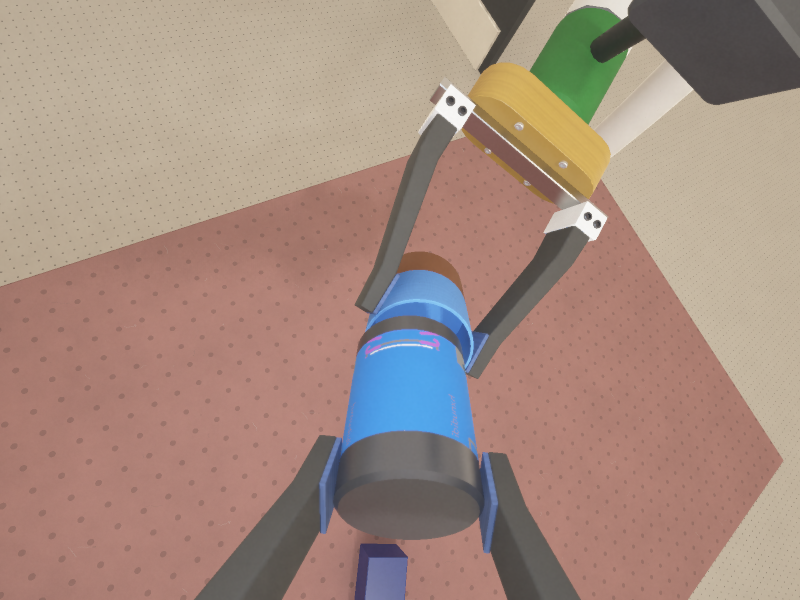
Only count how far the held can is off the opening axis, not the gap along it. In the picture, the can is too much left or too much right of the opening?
Too much left

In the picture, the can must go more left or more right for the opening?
More right

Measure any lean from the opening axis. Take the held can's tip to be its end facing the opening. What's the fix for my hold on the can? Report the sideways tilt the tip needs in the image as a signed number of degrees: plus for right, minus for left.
2°

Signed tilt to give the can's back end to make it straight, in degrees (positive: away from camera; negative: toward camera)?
-10°

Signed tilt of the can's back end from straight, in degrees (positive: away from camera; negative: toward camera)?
+10°

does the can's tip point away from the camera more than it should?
no
